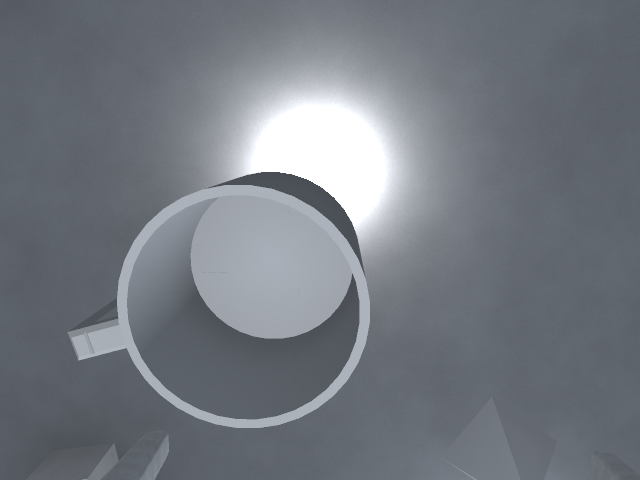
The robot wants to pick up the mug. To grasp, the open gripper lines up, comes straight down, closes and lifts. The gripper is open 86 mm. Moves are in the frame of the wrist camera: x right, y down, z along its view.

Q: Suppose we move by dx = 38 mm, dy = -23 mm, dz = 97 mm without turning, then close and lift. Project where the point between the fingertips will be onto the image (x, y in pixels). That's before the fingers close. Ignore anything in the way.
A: [446, 291]

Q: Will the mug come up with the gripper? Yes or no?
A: Yes
